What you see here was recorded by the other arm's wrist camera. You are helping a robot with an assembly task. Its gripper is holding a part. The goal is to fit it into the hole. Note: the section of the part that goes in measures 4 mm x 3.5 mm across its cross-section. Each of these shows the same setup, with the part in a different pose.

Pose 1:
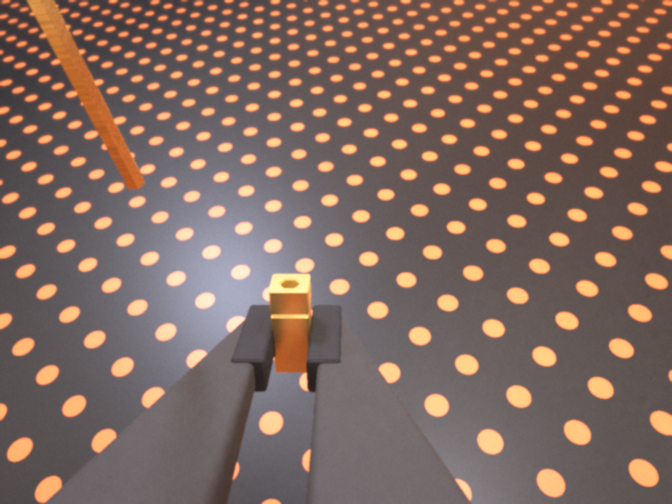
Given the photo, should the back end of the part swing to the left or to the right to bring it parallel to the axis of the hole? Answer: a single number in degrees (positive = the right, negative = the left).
11
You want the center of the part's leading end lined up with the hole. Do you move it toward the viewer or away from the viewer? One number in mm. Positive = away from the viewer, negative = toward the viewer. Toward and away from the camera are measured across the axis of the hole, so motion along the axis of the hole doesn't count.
-9.6
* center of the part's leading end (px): [136, 184]

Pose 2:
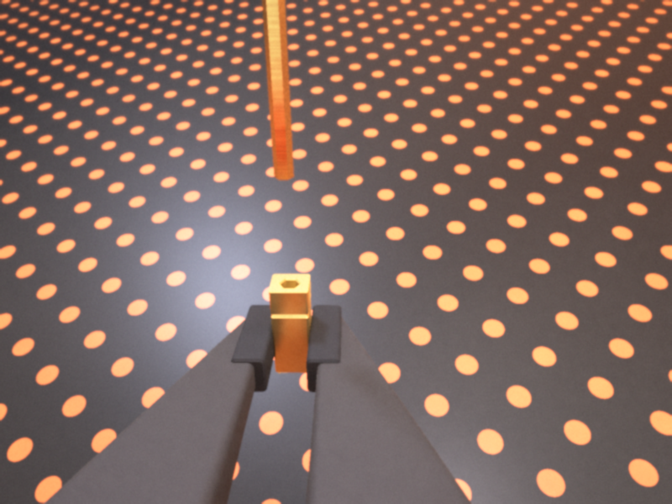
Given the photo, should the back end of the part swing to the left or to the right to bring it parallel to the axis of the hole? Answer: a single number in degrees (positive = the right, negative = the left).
0
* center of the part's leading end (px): [284, 177]

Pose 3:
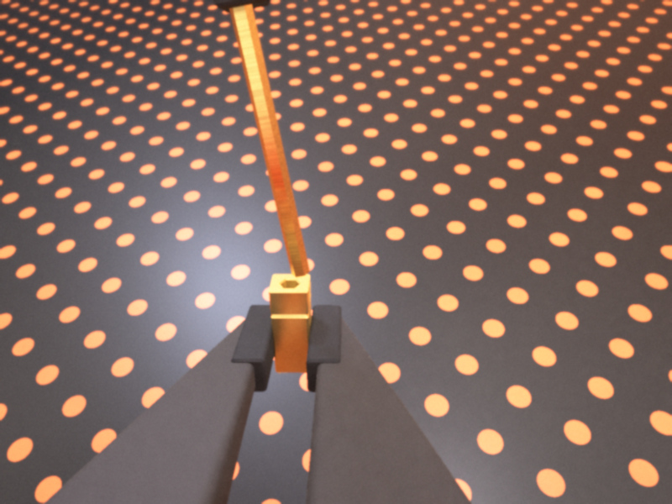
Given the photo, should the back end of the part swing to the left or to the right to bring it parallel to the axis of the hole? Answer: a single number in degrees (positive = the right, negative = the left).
9
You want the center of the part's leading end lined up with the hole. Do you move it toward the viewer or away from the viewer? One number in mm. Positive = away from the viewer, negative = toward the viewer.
4.4
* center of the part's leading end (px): [301, 273]

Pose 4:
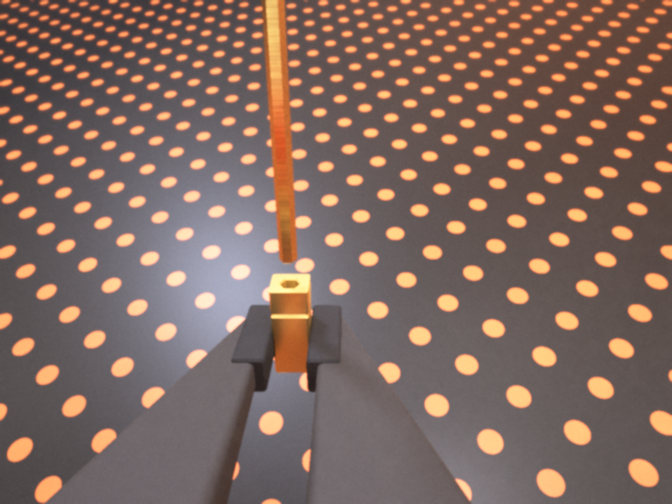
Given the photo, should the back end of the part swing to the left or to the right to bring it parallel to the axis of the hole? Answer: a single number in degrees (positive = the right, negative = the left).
0
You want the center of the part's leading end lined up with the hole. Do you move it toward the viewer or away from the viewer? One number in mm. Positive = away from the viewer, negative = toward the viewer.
0.0
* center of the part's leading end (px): [288, 259]

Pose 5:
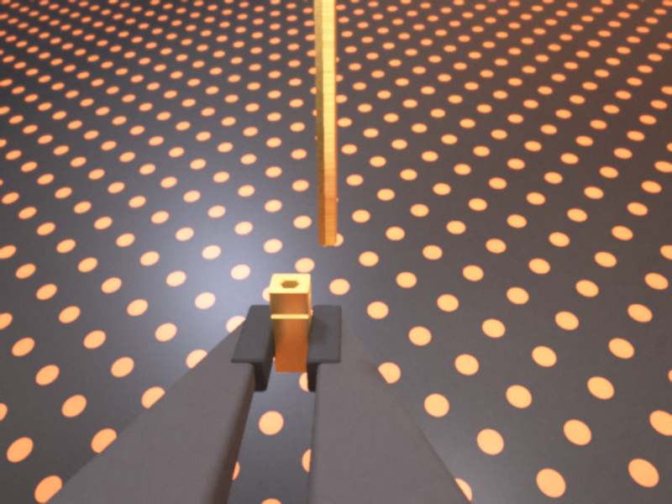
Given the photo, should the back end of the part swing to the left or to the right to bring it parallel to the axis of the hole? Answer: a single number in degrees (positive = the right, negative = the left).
-1
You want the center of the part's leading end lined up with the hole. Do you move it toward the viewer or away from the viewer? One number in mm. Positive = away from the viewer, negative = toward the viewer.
5.2
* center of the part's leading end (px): [327, 243]

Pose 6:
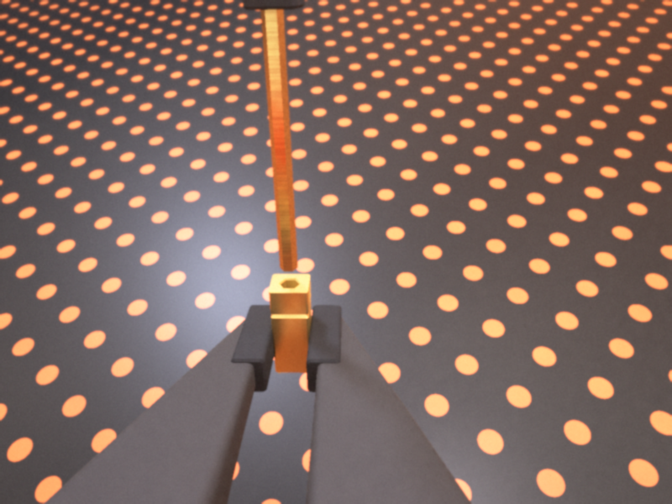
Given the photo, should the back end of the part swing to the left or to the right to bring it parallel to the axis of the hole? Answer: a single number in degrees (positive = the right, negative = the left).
0
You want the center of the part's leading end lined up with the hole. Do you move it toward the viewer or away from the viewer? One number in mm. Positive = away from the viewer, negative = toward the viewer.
0.0
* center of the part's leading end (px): [289, 268]
